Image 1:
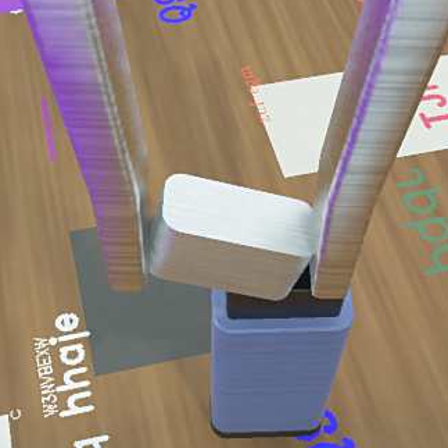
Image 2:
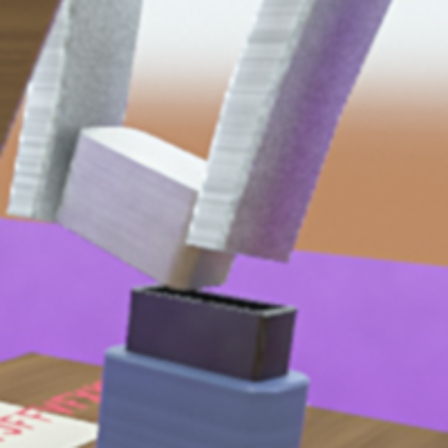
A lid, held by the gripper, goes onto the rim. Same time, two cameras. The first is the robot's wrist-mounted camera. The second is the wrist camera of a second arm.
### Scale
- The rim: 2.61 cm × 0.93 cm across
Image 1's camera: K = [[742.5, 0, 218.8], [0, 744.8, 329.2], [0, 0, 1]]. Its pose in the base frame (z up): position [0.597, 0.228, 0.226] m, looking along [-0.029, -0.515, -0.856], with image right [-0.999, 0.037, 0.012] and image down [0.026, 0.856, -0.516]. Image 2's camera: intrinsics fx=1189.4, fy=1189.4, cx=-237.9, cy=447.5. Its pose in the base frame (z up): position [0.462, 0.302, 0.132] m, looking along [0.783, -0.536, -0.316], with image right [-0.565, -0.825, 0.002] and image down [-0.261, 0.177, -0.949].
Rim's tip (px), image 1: [286, 274]
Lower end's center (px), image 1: [219, 262]
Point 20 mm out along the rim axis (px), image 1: [295, 214]
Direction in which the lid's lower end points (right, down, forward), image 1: [-0.28, 0.50, 0.82]
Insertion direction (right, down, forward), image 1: [-0.01, 0.52, 0.86]
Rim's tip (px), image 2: [211, 297]
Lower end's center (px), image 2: [137, 250]
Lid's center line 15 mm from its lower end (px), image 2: [165, 164]
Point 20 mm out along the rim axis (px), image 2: [226, 171]
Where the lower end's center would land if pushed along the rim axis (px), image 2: [133, 284]
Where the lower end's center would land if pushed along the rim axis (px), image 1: [218, 278]
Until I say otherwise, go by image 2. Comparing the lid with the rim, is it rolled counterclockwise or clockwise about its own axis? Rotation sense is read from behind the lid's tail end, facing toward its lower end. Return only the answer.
Clockwise
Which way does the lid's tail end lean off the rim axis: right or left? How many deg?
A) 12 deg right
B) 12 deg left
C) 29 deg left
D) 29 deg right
A
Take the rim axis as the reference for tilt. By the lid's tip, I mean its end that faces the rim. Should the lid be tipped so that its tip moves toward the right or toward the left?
Its tip should move toward the right.
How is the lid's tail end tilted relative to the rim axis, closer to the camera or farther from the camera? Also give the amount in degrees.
Closer, 10 deg
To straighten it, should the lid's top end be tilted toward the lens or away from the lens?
Away from the lens, 10 degrees.
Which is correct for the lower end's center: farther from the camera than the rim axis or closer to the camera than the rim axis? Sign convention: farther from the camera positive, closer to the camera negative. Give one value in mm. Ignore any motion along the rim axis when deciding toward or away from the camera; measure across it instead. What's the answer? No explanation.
8.2
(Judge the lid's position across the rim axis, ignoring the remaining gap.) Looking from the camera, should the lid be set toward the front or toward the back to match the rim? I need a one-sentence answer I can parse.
It should be set toward the front.
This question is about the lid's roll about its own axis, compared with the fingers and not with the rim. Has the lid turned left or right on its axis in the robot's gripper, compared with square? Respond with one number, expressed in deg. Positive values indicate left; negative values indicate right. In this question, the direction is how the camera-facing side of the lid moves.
0
